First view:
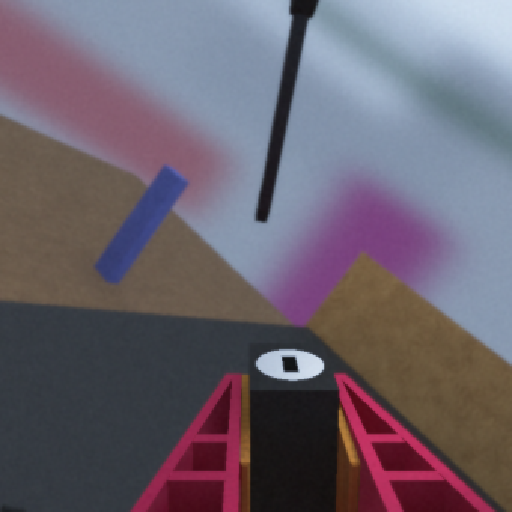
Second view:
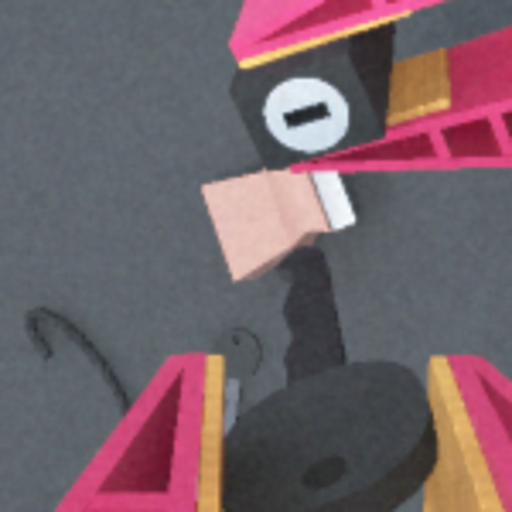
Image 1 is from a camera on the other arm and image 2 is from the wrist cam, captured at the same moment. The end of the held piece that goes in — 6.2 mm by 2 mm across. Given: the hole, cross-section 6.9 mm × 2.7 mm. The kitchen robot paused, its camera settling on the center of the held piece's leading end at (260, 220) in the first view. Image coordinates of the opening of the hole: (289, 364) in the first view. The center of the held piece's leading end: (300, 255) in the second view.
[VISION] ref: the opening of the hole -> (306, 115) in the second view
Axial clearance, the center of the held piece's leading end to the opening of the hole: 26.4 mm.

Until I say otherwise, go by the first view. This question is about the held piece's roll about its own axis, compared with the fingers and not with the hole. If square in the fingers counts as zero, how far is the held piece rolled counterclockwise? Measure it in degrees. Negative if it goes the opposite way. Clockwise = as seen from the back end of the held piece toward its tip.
23
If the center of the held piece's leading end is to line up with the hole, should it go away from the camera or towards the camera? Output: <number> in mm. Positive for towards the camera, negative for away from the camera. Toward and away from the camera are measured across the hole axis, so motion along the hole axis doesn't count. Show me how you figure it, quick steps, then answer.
The first view: tip at (260, 220), hole at (289, 364)
The second view: tip at (300, 255), hole at (306, 115)
Let g be the gap along the axis, d the offset away from the first view's camera, and s the offset to the right in the first view
s ≈ -5.4 mm
In the first view it looks 23.6 mm out along the axis: 0.9 g + 0.43 d + 0.01 s = 23.6
In the second view it looks 3.1 mm across the axis (right is positive): -0.86 d - 0.5 s = 3.1
Solving: g = 26.5 mm, d = -0.5 mm
Answer: -0.5
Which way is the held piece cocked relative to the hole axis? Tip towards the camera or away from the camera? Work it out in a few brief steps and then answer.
If it were straight, the held piece would be seen about 81° from end-on
It's seen about 67° from end-on
Its back end leans 81 - 67 = 14° towards the camera, so its tip points away from the camera
Answer: Away
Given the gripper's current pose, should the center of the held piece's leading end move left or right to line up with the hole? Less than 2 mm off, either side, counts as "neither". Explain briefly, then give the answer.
Tip at (260, 220), hole at (289, 364)
Gap along the axis ≈ 26.4 mm
Pushed straight in, it lands at (259, 364)
Its miss has a component of 29.9 px left
Scale that way ≈ 5.54 px/mm
Offset = 29.9 / 5.54 = 5.4 mm
Answer: Right
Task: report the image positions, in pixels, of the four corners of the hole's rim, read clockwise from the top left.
(281, 356), (295, 356), (299, 373), (283, 373)
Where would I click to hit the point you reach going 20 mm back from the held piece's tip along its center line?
(283, 103)
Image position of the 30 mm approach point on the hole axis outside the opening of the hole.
(292, 199)
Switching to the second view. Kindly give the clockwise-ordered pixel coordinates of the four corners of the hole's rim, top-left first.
(281, 113), (325, 100), (332, 116), (288, 129)
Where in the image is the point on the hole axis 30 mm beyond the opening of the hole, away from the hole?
(278, 238)
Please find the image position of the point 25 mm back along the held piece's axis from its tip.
(312, 351)
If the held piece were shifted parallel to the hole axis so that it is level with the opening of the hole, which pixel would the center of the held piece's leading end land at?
(321, 145)
